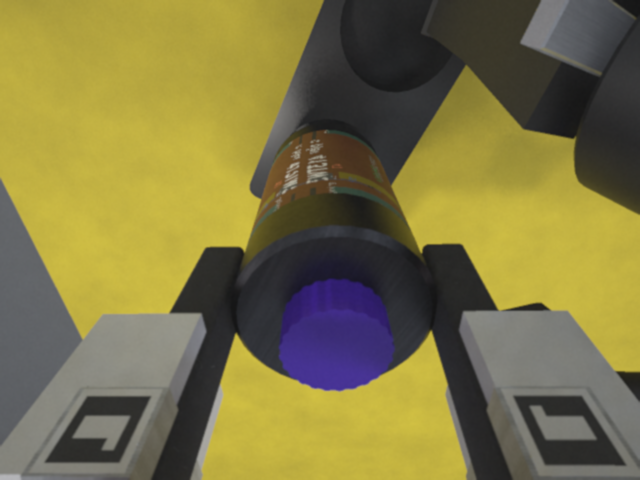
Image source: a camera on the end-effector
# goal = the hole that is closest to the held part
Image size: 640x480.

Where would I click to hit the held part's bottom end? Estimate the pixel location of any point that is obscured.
[326, 177]
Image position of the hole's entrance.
[327, 170]
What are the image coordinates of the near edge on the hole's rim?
[330, 119]
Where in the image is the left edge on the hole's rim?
[277, 167]
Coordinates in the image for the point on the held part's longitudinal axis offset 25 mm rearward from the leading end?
[327, 196]
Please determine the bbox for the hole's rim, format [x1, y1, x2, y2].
[277, 119, 377, 215]
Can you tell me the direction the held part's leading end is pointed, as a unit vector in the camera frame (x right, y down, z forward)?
[-0.02, -0.51, 0.86]
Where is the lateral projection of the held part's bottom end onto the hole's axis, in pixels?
[326, 189]
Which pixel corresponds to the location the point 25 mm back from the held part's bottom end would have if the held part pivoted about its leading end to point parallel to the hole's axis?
[325, 196]
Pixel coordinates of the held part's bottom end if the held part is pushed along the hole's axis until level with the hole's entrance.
[327, 159]
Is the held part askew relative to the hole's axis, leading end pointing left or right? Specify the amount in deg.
2 degrees left
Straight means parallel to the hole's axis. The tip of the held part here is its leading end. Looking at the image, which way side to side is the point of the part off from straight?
Left
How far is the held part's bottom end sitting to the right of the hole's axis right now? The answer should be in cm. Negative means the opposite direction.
-0.06
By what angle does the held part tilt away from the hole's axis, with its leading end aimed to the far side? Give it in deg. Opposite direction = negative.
0
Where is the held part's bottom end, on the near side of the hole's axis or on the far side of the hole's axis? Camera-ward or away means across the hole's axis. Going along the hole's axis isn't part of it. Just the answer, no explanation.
near side
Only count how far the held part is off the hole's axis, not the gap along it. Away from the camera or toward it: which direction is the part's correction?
Away from the camera.
